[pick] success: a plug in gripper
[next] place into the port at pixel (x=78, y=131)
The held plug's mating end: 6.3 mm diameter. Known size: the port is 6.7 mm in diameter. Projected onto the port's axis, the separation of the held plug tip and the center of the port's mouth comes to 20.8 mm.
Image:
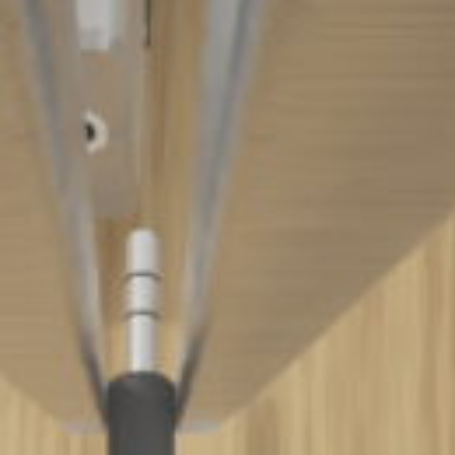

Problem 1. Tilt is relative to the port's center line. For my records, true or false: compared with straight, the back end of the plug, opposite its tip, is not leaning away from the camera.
True
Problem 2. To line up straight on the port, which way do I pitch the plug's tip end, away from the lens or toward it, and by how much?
Toward the lens, 6°
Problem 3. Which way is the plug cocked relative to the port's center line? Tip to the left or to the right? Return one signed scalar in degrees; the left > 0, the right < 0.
+2
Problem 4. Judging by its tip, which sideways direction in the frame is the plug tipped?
Left
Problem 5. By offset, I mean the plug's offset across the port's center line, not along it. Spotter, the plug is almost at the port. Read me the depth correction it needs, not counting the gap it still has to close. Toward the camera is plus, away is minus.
-2 mm
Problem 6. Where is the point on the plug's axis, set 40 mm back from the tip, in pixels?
[140, 440]
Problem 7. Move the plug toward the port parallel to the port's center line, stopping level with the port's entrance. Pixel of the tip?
[147, 129]
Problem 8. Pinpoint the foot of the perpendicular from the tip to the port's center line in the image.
[73, 238]
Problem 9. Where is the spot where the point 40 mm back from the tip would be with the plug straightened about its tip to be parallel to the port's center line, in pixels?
[132, 449]
